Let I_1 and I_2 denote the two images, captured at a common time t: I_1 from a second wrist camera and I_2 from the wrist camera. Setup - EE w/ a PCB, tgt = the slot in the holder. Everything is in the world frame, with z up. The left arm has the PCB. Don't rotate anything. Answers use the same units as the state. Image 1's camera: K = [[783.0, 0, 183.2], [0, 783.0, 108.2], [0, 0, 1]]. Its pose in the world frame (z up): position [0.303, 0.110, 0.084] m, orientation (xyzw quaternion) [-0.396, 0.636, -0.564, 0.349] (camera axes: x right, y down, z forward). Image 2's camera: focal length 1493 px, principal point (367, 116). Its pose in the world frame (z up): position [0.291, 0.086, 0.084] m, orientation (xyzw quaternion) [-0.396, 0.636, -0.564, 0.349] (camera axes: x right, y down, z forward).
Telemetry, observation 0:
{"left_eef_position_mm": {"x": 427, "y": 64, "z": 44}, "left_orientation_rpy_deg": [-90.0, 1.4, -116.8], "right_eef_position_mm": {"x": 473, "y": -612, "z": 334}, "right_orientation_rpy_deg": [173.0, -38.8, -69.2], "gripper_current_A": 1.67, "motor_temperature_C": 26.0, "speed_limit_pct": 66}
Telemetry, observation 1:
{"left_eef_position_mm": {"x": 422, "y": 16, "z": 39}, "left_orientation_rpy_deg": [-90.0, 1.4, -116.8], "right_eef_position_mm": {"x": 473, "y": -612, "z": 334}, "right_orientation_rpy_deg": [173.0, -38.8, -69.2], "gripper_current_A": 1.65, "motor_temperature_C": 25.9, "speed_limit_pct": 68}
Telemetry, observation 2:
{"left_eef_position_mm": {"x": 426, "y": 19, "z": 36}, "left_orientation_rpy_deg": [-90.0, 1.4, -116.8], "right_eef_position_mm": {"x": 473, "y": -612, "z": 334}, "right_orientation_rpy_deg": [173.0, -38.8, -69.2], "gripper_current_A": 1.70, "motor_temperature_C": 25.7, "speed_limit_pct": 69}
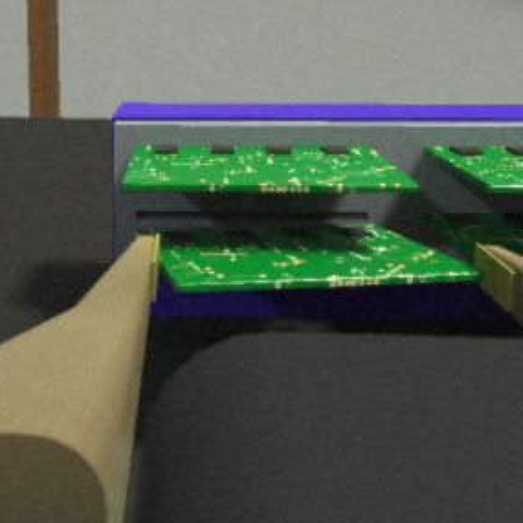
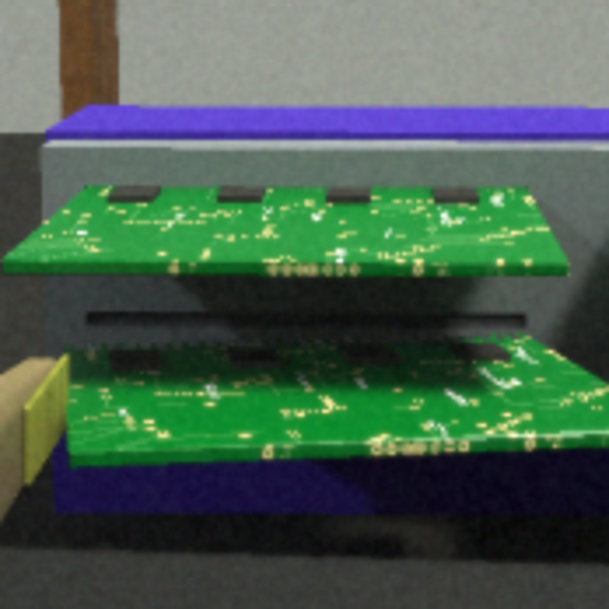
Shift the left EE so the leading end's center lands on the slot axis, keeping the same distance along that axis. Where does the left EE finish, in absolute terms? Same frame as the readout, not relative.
{"x": 426, "y": 19, "z": 36}

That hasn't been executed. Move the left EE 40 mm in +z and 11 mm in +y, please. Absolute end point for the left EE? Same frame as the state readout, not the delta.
{"x": 426, "y": 30, "z": 76}
